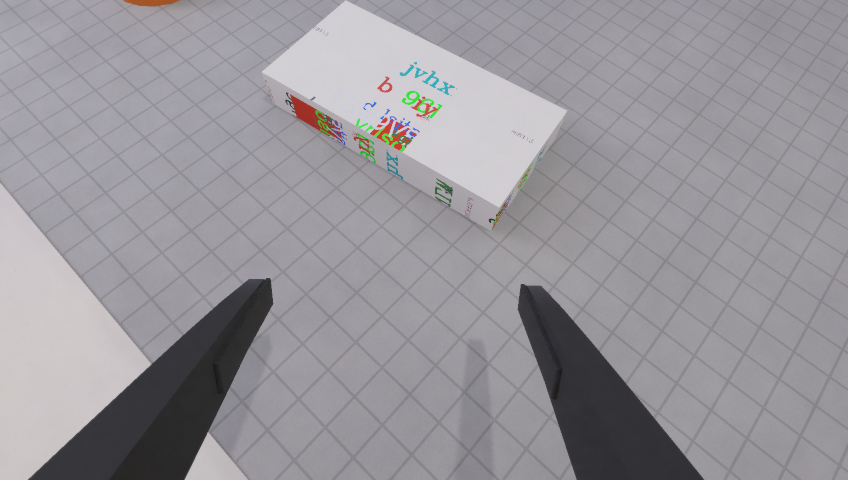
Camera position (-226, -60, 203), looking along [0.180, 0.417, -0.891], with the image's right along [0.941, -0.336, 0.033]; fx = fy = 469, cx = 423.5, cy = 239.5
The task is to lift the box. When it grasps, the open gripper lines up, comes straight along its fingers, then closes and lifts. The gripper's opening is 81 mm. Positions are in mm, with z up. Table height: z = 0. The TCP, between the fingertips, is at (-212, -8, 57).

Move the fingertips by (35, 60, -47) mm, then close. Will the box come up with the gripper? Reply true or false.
false

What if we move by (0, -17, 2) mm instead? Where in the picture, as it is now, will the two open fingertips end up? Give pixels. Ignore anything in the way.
(281, 338) and (543, 343)

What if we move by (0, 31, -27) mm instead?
(273, 246) and (473, 251)

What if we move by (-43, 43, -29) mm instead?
(163, 252) and (364, 257)

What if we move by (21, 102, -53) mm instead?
(298, 141) and (452, 145)

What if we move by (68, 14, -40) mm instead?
(442, 248) and (624, 253)

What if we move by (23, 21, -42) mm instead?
(340, 267) and (526, 271)

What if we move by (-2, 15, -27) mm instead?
(278, 283) and (484, 288)

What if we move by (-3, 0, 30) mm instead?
(232, 254) and (531, 262)
